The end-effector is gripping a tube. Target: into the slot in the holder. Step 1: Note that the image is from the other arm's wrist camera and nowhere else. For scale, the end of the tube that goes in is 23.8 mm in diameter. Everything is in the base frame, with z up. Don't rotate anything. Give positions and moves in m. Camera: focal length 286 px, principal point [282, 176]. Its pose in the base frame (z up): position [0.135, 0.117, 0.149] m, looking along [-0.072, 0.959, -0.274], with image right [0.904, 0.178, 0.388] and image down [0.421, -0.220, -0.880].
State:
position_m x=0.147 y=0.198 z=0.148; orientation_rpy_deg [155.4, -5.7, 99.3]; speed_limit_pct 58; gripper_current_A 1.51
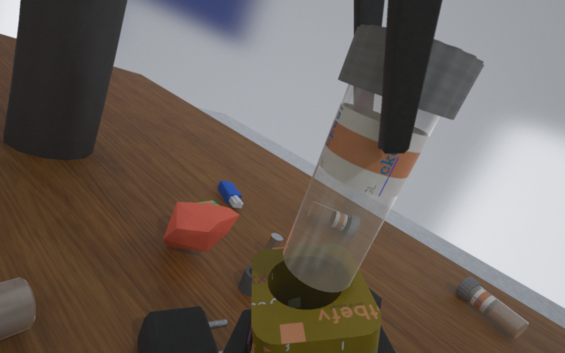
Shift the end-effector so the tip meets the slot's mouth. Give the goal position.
x=0.145 y=0.196 z=0.143

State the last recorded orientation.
[155.4, -5.7, 99.3]

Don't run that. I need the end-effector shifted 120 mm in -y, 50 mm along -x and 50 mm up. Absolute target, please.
x=0.097 y=0.078 z=0.198
